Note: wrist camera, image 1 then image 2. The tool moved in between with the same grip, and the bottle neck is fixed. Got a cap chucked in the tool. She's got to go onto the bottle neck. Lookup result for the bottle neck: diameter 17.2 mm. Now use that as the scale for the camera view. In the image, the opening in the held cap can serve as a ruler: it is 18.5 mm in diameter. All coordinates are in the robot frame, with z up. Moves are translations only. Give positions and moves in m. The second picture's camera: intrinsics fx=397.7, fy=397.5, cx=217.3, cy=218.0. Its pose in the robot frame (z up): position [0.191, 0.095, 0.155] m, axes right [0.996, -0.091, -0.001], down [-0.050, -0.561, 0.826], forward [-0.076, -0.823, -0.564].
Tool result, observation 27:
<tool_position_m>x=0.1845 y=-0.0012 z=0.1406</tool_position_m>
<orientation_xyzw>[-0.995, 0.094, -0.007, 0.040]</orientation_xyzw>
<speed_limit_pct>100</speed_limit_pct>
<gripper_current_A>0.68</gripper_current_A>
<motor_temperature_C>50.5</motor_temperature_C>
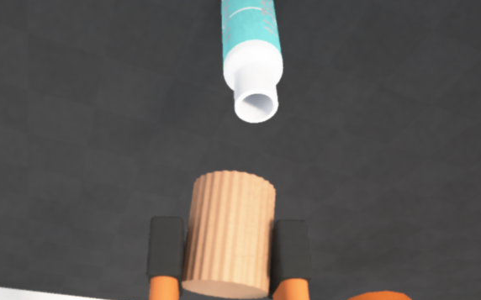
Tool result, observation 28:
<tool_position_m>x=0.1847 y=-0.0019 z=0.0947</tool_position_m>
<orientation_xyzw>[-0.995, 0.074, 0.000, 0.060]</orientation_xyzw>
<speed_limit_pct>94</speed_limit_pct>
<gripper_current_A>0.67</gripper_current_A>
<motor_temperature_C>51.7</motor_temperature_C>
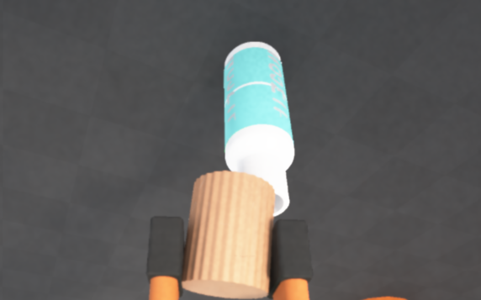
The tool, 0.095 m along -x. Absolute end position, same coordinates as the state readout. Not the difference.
x=0.0897 y=-0.0019 z=0.0947

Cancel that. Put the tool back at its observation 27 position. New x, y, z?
x=0.1845 y=-0.0012 z=0.1406

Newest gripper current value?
0.67 A
